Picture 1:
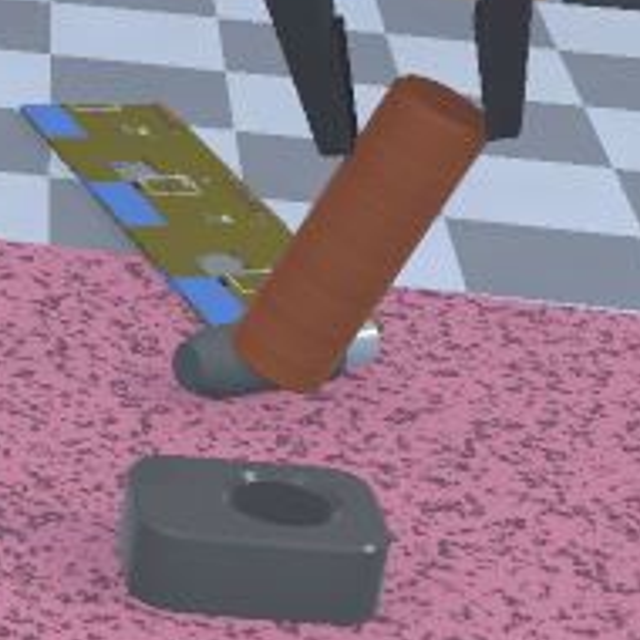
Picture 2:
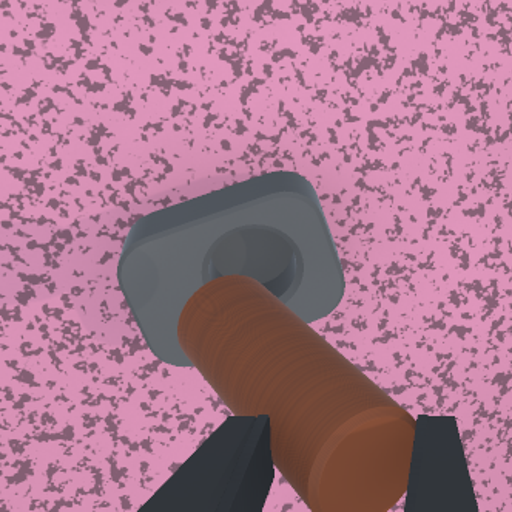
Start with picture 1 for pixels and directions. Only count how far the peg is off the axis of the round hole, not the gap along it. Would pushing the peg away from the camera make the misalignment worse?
Yes
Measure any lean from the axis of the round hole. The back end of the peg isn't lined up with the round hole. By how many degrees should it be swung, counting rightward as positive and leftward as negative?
-21°
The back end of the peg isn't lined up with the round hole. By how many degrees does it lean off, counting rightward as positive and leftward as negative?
+21°
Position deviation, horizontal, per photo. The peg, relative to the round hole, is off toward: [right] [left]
Left
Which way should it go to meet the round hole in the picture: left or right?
Right
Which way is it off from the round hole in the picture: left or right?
Left
